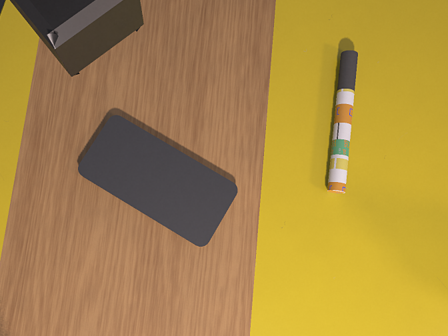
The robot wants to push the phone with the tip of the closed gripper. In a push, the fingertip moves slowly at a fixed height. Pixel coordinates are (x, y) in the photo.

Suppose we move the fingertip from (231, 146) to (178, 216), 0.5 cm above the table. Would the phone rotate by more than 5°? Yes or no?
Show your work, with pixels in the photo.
In the photo, it goes mostly down.
The center of mass is at (157, 179).
The push's line passes right of the center of mass.
Pushing down, right of the center of mass, turns it clockwise.
Answer: Yes
